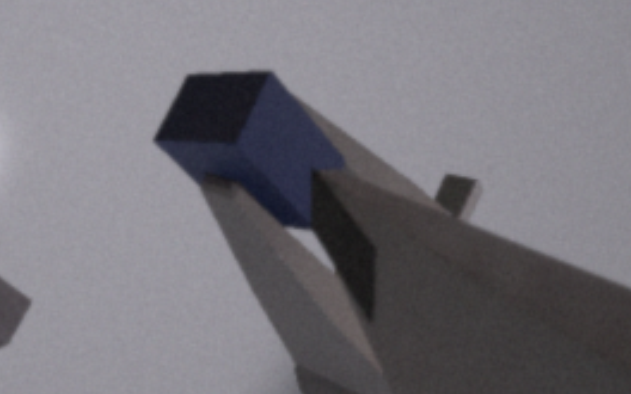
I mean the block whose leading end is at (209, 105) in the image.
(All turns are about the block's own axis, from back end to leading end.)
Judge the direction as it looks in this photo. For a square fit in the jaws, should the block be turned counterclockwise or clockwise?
Clockwise
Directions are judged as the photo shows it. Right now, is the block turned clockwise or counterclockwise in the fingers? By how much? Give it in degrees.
Counterclockwise, 8°
